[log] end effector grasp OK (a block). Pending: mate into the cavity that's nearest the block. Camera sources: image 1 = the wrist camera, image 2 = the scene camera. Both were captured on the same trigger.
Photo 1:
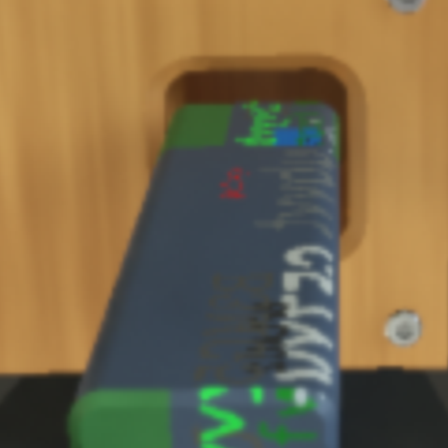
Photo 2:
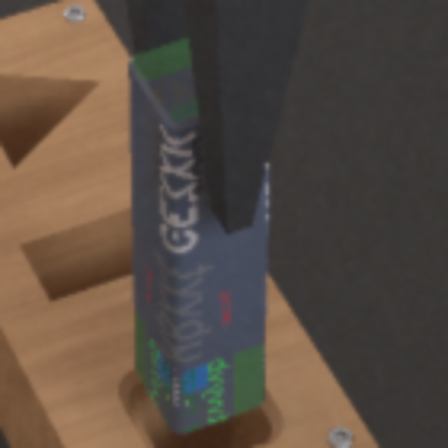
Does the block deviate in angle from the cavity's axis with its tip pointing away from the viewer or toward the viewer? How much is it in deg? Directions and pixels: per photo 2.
0 deg

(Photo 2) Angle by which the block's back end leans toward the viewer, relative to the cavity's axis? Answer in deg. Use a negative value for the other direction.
0

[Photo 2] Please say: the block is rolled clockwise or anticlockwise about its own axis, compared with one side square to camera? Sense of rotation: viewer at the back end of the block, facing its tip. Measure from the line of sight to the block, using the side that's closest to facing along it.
Anticlockwise
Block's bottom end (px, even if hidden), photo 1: (256, 183)
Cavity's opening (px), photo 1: (257, 165)
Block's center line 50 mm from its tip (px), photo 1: (230, 359)
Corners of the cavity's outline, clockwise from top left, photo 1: (159, 75), (348, 71), (350, 251), (170, 254)
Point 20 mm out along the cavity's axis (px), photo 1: (250, 220)
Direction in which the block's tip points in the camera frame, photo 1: [0.03, -0.44, 0.90]
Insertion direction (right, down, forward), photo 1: [0.02, -0.44, 0.90]
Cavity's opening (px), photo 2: (200, 406)
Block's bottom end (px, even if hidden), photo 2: (199, 384)
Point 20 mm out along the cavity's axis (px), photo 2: (200, 333)
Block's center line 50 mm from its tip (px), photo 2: (199, 192)
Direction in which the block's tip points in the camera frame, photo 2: [0.05, 0.79, 0.62]
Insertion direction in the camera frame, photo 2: [0.05, 0.78, 0.62]
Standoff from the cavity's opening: 0.0063 m
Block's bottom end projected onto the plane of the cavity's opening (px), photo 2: (199, 407)
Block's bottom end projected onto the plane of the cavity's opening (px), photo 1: (258, 167)
